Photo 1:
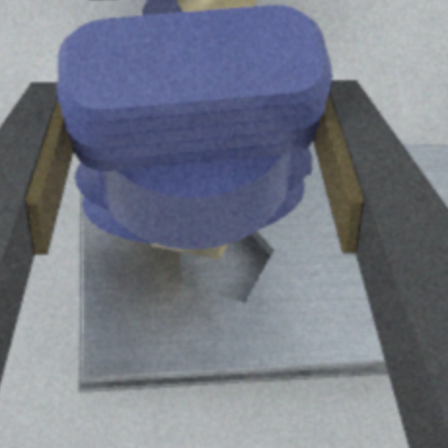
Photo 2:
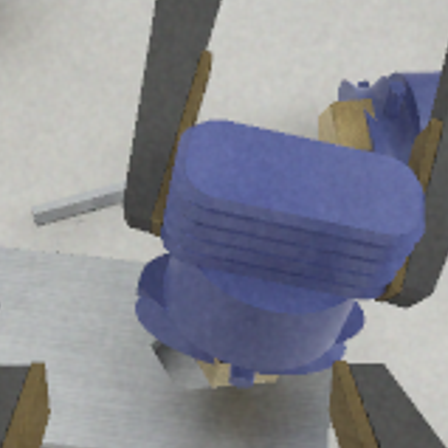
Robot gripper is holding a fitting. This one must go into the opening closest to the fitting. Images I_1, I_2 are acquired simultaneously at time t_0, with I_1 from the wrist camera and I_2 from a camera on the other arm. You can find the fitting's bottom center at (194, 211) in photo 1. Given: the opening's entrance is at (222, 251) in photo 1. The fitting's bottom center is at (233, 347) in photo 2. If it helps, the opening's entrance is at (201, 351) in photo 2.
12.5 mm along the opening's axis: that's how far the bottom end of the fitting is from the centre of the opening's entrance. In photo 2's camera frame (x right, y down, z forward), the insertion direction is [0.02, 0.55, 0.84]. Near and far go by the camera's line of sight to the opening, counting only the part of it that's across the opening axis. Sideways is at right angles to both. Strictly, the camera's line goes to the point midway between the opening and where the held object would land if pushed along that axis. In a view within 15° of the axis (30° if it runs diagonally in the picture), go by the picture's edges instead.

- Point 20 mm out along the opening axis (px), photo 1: (239, 218)
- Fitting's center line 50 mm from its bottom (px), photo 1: (194, 99)
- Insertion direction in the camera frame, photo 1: [-0.18, 0.60, 0.78]
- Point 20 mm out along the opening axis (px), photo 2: (200, 309)
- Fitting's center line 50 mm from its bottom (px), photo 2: (284, 223)
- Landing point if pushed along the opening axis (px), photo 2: (231, 371)
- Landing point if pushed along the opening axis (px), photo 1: (186, 231)
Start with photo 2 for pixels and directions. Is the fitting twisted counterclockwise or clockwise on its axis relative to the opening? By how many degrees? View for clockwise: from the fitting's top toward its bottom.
Counterclockwise, 1°
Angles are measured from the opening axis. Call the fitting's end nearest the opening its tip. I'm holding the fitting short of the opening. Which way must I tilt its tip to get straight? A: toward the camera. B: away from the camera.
A
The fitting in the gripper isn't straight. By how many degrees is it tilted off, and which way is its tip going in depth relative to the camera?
2°, tip away from the camera
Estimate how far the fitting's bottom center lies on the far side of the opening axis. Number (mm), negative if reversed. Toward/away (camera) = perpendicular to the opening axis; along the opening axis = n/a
-6.4
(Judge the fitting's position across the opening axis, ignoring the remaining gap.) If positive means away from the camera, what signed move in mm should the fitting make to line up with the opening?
+6.4 mm
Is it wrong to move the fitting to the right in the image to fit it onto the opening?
Yes
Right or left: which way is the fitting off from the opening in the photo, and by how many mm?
Right, 8.5 mm
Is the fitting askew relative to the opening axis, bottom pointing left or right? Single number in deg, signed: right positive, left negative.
-10
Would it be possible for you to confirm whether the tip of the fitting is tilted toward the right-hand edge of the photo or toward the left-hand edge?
It is tilted toward the left-hand edge.
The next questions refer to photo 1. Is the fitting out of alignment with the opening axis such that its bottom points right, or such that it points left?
Right
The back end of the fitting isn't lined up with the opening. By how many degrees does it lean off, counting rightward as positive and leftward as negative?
-9°
